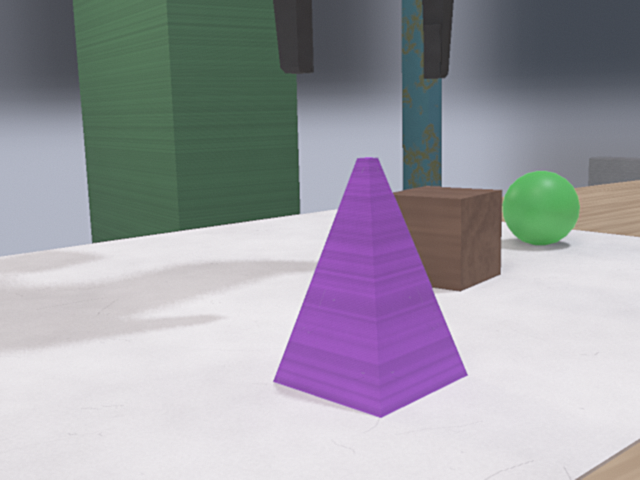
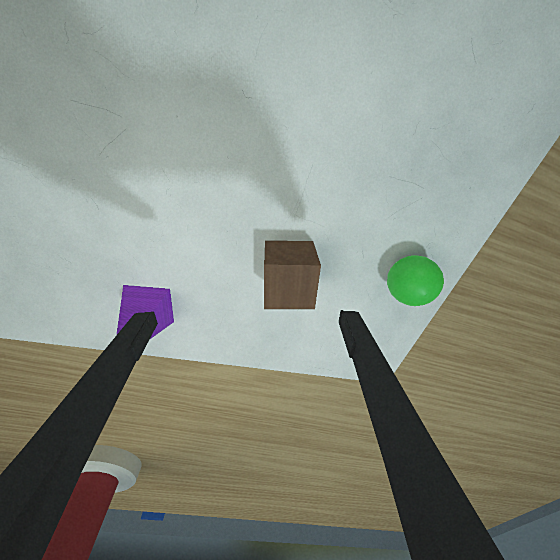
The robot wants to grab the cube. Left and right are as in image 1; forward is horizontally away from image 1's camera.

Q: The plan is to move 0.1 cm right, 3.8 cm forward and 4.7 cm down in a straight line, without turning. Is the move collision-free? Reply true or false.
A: true
